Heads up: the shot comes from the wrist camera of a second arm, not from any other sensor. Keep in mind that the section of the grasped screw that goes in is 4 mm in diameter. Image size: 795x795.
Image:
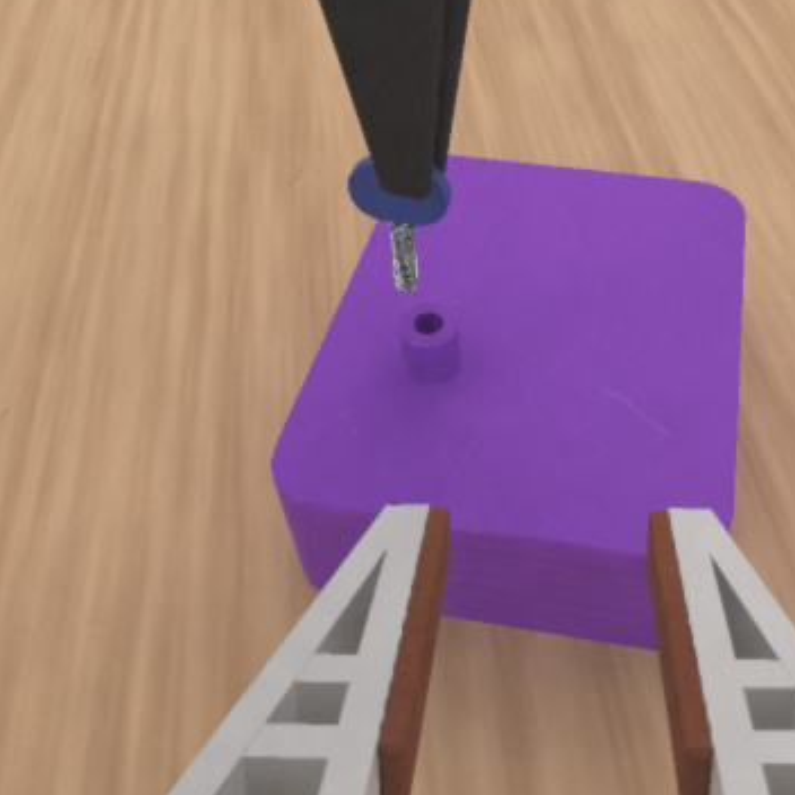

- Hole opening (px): (428, 323)
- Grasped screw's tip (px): (406, 284)
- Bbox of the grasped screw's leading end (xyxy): [395, 277, 418, 292]
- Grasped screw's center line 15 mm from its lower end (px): (401, 215)
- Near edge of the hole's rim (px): (429, 334)
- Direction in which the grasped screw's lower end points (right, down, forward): [-0.03, 0.77, 0.63]
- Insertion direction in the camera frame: [-0.01, 0.73, 0.68]
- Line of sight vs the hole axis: 43.5°
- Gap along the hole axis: 0.3 mm
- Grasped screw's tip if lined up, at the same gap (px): (428, 321)
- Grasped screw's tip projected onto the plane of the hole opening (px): (407, 286)
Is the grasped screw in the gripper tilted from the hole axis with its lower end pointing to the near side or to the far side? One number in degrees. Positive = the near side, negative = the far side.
+3.6
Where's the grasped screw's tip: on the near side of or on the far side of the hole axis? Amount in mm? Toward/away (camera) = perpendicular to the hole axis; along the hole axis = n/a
Far side, 9.4 mm
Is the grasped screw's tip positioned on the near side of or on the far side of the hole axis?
Far side
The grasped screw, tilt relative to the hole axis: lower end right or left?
Left
